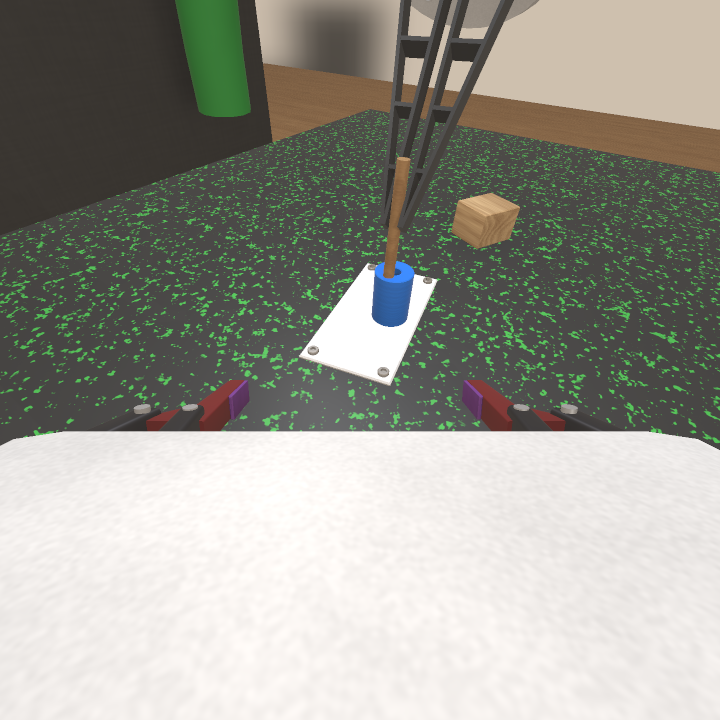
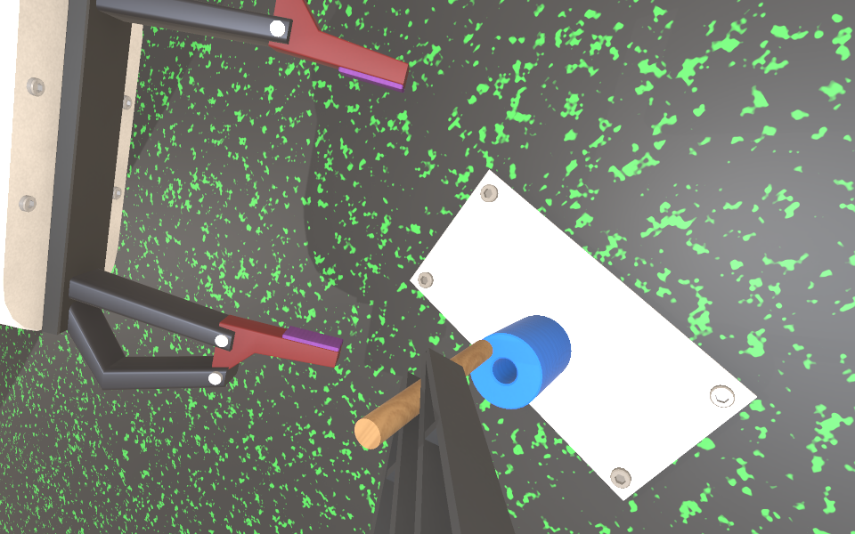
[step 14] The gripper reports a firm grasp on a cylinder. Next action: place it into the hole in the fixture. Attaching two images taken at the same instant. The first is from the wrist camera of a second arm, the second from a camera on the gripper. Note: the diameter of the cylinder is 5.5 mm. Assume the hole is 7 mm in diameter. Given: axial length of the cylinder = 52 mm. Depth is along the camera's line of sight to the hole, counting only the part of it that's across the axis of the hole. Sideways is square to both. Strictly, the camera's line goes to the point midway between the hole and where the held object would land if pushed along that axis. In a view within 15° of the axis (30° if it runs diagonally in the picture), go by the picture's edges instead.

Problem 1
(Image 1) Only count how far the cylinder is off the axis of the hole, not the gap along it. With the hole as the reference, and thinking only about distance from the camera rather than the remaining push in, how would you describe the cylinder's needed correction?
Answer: Further from the camera
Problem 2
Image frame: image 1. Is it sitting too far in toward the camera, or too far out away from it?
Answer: Too far in toward the camera
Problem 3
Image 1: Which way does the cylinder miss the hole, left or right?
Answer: left
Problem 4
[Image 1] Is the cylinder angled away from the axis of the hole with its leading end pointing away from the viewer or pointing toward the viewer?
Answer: Toward
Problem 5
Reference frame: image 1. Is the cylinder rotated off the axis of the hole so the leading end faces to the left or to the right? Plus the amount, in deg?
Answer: 1 degree left
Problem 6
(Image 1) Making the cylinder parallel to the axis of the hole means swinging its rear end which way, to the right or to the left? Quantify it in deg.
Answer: 1 degree left
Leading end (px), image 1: [388, 275]
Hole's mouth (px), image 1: [394, 271]
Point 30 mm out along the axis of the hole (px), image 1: [401, 213]
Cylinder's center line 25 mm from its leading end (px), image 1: [394, 226]
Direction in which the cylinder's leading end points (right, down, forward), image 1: [-0.06, 0.72, 0.69]
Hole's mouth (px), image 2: [503, 371]
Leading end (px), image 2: [483, 349]
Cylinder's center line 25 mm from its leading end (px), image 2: [440, 380]
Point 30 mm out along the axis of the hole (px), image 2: [449, 409]
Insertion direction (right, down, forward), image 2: [0.51, -0.09, 0.86]
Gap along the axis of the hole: 1 mm
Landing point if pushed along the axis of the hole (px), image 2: [485, 348]
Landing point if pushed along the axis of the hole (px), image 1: [388, 278]
